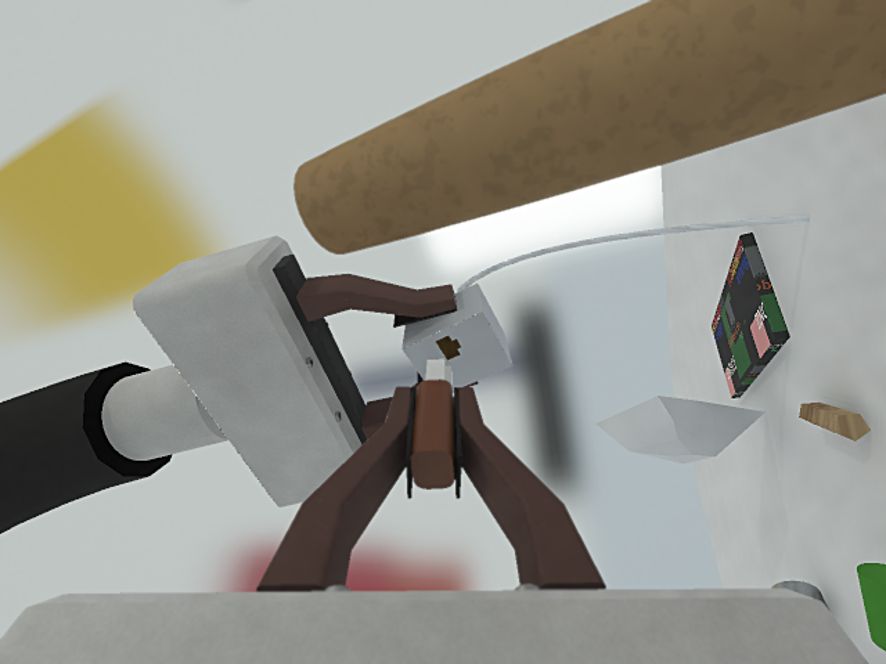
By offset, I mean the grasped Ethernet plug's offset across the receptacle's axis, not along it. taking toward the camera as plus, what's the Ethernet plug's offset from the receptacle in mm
+7.7 mm
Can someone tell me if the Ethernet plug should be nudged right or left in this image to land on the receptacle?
It should be nudged right.
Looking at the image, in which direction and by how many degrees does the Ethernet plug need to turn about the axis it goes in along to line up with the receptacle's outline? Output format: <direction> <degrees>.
counterclockwise 23
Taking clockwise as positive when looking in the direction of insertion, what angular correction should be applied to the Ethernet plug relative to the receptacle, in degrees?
-23°
